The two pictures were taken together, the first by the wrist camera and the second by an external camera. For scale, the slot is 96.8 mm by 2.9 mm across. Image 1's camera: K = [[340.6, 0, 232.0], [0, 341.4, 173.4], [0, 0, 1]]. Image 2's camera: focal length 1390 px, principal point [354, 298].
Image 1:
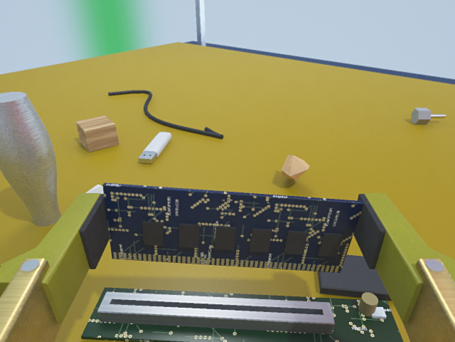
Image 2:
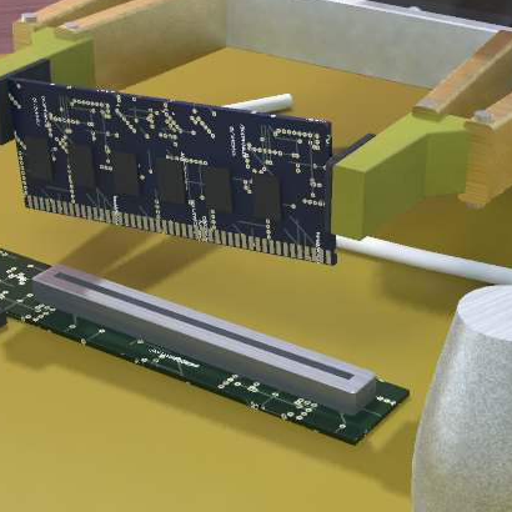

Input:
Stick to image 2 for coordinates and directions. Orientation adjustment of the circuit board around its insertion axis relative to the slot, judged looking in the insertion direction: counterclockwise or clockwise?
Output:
clockwise
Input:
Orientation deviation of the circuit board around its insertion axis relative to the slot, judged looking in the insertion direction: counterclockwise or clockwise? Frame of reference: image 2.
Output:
counterclockwise
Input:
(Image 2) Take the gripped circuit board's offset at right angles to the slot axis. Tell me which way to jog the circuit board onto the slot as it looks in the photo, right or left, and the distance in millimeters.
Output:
Right, 5.4 millimeters
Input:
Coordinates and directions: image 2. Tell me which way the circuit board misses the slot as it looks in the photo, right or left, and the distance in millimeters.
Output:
Left, 5.4 millimeters
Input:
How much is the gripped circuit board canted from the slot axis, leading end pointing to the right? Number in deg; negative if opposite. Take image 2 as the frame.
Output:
4
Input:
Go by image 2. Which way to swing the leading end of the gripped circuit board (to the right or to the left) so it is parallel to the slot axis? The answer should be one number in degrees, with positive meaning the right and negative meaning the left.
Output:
-4
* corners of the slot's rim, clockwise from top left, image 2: [56, 277], [63, 273], [350, 373], [344, 378]
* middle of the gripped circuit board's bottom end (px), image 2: [172, 234]
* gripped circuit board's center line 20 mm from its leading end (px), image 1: [231, 227]
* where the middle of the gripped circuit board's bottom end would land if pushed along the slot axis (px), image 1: [228, 304]
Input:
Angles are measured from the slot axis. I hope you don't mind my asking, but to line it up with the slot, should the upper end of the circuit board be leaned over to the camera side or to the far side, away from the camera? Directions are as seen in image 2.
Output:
Camera side
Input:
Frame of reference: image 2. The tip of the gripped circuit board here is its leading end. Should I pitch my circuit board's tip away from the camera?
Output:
Yes.
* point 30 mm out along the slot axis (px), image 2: [193, 220]
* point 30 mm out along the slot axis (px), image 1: [213, 257]
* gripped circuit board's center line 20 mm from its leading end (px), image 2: [165, 161]
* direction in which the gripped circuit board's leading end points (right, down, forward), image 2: [0.03, 0.90, 0.44]
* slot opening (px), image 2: [195, 322]
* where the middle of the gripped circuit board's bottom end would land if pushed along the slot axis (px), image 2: [174, 318]
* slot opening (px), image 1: [215, 306]
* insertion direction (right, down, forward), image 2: [-0.04, 0.88, 0.48]
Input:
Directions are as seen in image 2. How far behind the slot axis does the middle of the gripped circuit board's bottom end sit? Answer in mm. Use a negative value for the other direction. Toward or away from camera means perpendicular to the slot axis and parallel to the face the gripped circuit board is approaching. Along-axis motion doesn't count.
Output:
2.5
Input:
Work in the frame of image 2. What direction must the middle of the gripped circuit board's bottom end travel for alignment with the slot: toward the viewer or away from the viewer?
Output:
toward
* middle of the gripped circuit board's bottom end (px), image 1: [227, 264]
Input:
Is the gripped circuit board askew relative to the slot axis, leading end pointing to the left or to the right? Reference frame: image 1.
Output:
left
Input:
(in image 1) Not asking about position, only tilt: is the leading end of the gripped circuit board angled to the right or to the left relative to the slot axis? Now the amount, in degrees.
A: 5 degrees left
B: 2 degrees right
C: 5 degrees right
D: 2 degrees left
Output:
A
